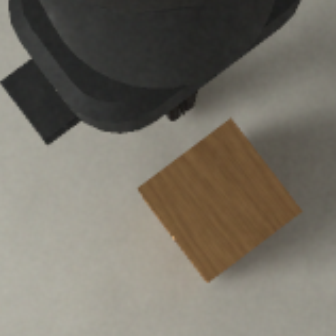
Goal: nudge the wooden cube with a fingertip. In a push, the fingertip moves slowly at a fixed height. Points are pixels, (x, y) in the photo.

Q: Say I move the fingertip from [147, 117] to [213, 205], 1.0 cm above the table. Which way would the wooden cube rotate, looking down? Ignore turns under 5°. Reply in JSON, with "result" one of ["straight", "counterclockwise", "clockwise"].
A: {"result": "straight"}
